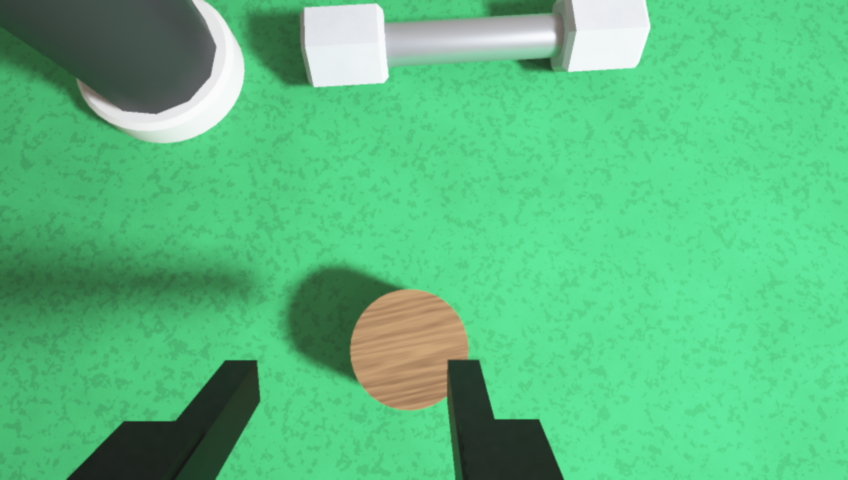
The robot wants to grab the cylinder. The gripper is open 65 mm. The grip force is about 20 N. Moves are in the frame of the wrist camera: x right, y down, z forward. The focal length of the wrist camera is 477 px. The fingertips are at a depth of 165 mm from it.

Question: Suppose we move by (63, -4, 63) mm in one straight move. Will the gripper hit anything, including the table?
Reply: Yes.

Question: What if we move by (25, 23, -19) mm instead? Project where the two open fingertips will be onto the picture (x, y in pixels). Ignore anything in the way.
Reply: (318, 475) and (531, 473)

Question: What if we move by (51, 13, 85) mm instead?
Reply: (412, 358) and (536, 357)

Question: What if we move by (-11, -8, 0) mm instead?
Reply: (226, 358) and (414, 357)
